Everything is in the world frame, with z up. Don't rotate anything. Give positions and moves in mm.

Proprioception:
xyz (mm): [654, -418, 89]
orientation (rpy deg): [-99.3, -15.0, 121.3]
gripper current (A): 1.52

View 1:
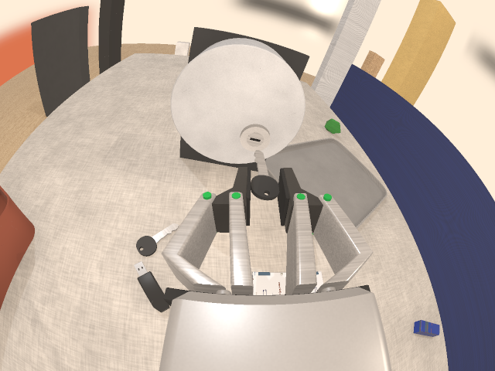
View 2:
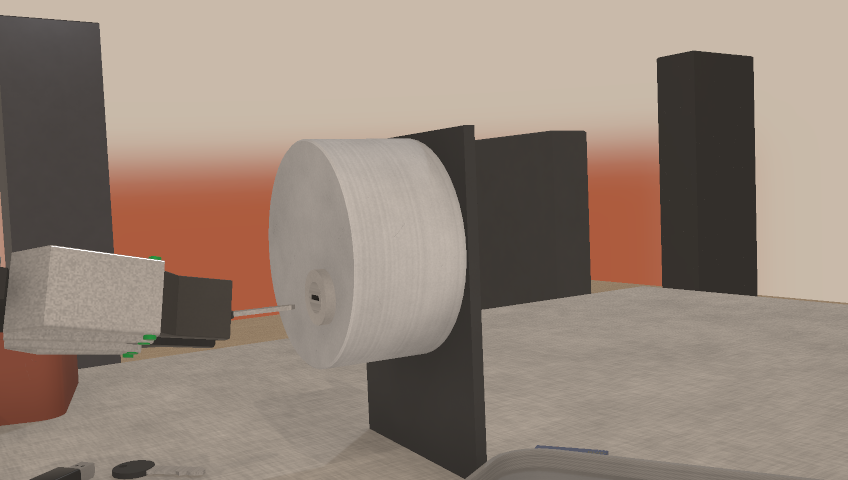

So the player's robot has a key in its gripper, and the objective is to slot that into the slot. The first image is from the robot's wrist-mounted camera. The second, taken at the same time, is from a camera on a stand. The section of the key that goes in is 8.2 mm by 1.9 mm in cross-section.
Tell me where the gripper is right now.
[654, -418, 89]
